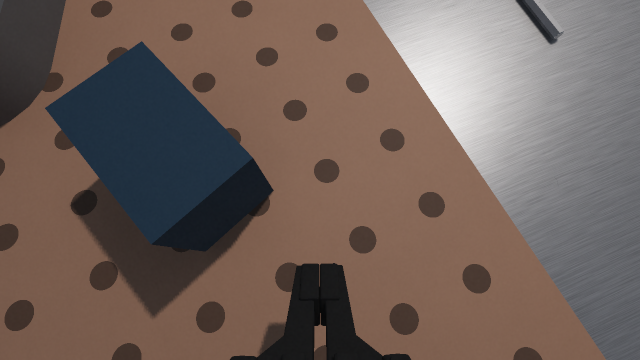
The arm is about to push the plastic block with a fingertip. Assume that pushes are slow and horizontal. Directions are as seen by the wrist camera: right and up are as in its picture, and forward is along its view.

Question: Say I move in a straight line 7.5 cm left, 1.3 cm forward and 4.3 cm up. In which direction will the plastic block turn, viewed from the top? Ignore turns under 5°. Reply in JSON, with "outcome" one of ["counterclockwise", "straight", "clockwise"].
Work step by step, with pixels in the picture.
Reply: The push goes from (319, 276) to (156, 174).
In the picture, it goes mostly left.
The center of mass is at (176, 155). Projected to the push's height, it's at (161, 144).
The push's line passes below the center of mass.
Pushing left, below the center of mass, turns it clockwise.
Answer: {"outcome": "clockwise"}

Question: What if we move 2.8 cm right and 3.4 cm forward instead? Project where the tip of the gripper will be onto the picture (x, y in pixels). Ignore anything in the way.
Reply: (372, 255)

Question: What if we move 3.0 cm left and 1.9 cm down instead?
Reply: (247, 322)

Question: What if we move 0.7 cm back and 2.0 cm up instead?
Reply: (319, 231)

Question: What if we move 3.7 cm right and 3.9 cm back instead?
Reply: (449, 321)

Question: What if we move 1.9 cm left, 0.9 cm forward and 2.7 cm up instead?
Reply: (277, 210)

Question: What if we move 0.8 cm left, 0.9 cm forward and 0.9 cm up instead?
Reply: (302, 250)

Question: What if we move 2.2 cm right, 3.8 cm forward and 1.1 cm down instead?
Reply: (360, 273)
